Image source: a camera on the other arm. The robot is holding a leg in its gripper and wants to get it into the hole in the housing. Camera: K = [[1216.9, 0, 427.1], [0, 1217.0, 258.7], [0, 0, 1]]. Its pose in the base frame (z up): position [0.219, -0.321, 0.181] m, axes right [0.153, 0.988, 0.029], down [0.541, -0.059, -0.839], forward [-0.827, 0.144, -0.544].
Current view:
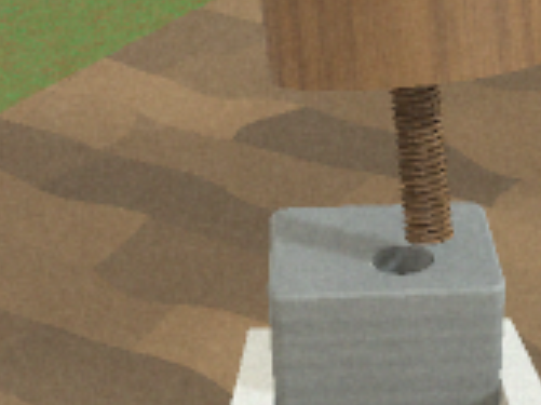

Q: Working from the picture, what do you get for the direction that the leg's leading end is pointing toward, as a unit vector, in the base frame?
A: [0.29, 0.08, -0.95]
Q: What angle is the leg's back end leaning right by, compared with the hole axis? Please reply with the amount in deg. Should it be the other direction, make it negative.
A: -6
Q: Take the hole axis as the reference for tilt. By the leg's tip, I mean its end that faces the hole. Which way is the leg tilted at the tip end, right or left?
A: Right
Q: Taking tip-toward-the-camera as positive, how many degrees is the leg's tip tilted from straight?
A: 12 degrees
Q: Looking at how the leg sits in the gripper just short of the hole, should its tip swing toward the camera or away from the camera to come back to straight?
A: Its tip should swing 12° away from the camera.
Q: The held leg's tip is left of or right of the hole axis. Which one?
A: right
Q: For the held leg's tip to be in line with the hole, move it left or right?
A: left
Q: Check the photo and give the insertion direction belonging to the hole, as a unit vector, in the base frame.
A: [0.06, 0.01, -1.00]
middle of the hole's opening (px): [401, 258]
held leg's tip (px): [429, 238]
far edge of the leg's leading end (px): [429, 231]
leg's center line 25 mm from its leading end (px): [408, 26]
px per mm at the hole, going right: 8.3
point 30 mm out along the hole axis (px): [401, 17]
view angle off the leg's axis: 74°
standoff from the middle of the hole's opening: 3.0 mm
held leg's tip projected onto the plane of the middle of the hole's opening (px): [429, 260]
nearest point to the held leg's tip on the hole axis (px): [401, 236]
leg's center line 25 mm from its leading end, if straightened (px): [432, 36]
